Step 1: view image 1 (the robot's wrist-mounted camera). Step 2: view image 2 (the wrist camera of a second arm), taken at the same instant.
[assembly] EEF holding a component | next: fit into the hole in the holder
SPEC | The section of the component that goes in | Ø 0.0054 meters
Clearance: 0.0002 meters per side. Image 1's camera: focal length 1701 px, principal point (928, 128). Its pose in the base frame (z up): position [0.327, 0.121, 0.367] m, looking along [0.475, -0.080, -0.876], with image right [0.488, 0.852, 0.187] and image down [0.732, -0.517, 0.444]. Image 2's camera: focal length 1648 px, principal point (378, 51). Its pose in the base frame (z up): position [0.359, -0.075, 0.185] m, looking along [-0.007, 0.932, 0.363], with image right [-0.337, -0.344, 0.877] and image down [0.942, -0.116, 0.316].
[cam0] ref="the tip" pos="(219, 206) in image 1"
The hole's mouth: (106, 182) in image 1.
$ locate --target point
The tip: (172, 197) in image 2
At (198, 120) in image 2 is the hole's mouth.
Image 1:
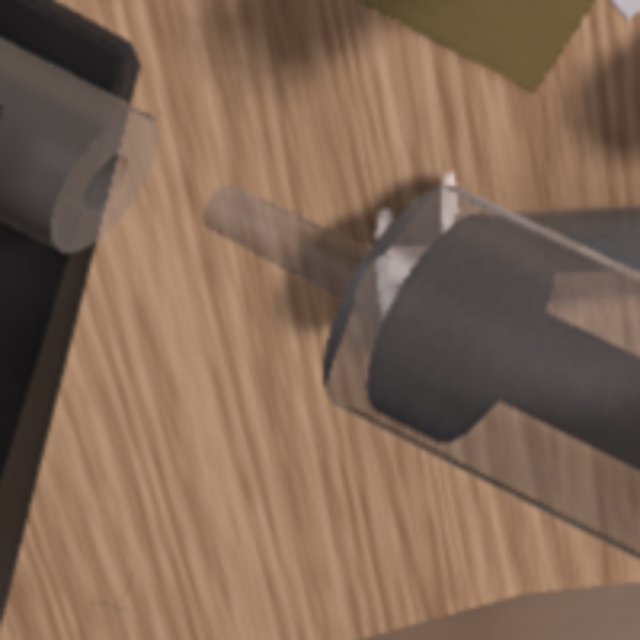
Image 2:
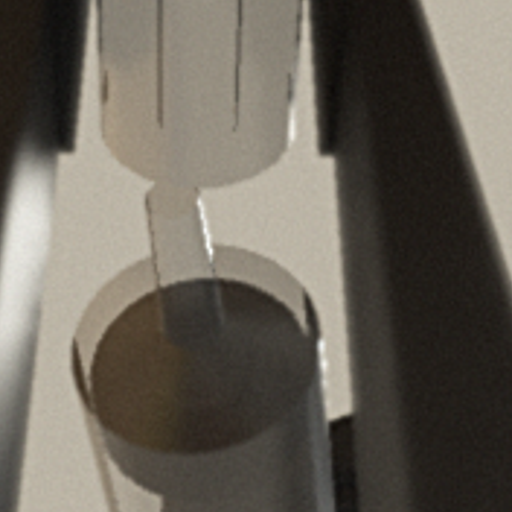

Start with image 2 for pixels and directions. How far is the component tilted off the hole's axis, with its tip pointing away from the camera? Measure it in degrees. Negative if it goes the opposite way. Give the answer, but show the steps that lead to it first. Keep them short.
Tip at (172, 197)
30 mm back along its center line: (207, 409)
If it were straight, that would be at (170, 436)
The difference has a component of 24.8 px away from the camera
At about 8.97 px/mm, that's 24.8 / 8.97 = 2.8 mm
Its tail end leans asin(2.8 / 30) = 5° that way, so its tip points towards the camera
Answer: -5
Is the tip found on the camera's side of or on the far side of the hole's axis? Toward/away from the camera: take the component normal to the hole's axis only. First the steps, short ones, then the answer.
Image 2: tip at (172, 197), hole at (198, 120)
Image 1: tip at (219, 206), hole at (106, 182)
Let g be the gap along the axis, d the offset away from image 2's camera, and s the offset to the right in image 2
s ≈ -1.9 mm
In image 2 it looks 6.0 mm out along the axis: 0.74 g - 0.67 d - 0.01 s = 6.0
In image 1 it looks -2.7 mm across the axis (down is positive): -0.83 d + 0.56 s = -2.7
Solving: g = 9.9 mm, d = 2.0 mm
Answer: Far side
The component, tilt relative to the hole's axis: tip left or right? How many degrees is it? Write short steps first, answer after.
Tip at (172, 197)
30 mm back along its center line: (207, 409)
If it were straight, that would be at (170, 436)
The difference has a component of 36.5 px right
At about 11.08 px/mm, that's 36.5 / 11.08 = 3.3 mm
Its tail end leans asin(3.3 / 30) = 6° that way, so its tip points left
Answer: Left, 6°
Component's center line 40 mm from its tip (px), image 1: (598, 393)
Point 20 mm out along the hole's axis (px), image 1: (298, 282)
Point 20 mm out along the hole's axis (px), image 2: (194, 303)
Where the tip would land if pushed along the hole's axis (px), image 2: (172, 102)
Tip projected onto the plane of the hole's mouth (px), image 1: (124, 157)
